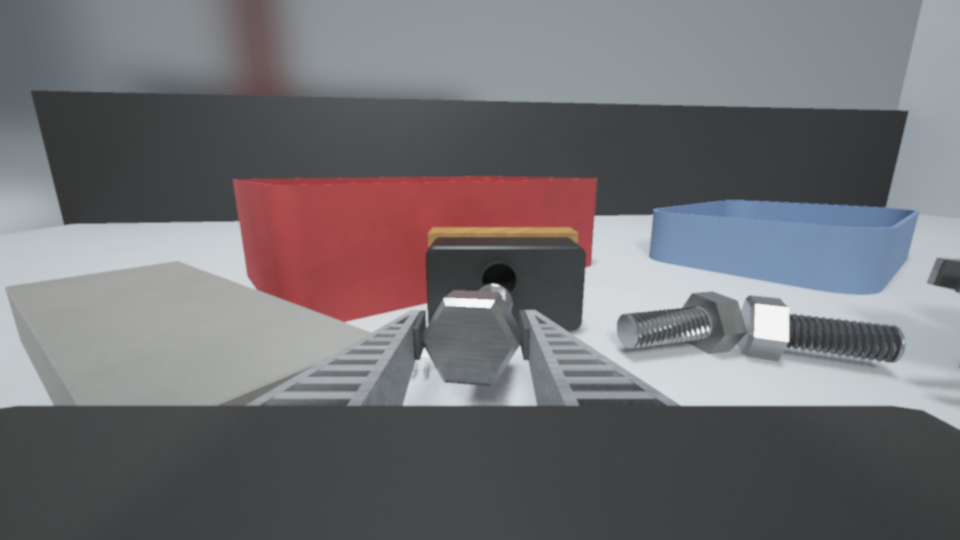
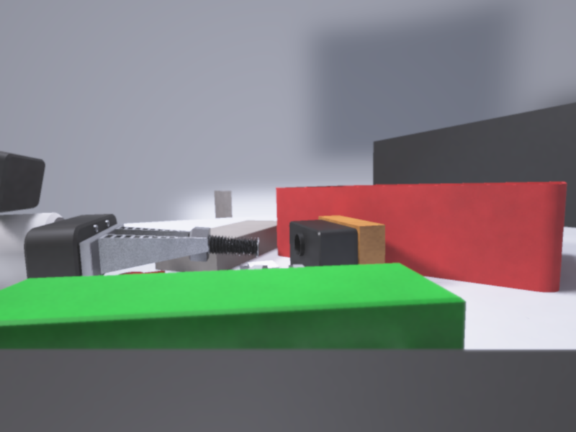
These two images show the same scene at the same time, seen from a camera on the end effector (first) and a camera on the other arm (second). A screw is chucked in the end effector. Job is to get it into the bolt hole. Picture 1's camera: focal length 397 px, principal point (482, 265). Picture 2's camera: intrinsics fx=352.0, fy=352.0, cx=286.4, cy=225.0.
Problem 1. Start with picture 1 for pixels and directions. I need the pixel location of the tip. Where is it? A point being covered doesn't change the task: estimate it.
(493, 302)
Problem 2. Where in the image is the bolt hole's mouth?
(499, 280)
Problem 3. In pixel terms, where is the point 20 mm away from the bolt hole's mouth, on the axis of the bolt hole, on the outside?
(501, 292)
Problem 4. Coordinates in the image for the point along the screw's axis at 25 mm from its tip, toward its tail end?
(483, 318)
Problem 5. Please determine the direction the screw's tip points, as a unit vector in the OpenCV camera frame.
[0.17, -0.13, 0.98]
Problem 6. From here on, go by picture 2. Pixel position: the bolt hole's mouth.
(297, 244)
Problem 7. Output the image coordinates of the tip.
(258, 247)
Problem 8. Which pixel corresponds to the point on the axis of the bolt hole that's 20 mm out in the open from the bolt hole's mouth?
(273, 246)
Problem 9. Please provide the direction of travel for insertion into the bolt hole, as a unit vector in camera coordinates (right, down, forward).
[0.96, -0.05, 0.26]
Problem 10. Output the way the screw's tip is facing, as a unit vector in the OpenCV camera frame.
[0.99, 0.07, 0.10]
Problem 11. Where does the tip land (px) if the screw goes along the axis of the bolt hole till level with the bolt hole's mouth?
(296, 244)
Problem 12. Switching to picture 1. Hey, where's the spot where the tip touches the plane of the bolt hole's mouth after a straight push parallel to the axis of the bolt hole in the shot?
(492, 281)
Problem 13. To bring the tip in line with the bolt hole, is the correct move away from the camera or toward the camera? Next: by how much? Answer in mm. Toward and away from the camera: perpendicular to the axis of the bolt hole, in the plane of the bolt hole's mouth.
0 mm
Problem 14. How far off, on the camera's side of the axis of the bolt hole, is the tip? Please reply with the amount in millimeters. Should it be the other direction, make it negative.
0
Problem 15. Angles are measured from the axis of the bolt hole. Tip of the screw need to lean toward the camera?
Yes
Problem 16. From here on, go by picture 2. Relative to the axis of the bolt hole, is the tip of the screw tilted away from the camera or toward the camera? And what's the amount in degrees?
8 degrees toward
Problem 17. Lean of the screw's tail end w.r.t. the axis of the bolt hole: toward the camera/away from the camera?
away
